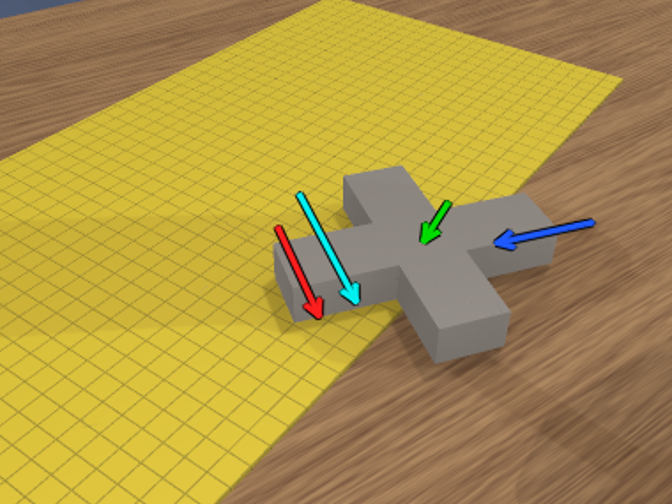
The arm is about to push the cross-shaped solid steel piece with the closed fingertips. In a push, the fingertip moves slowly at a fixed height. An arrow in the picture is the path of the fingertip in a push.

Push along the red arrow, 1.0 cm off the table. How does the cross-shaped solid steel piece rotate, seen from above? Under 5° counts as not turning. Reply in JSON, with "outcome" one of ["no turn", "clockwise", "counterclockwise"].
{"outcome": "counterclockwise"}
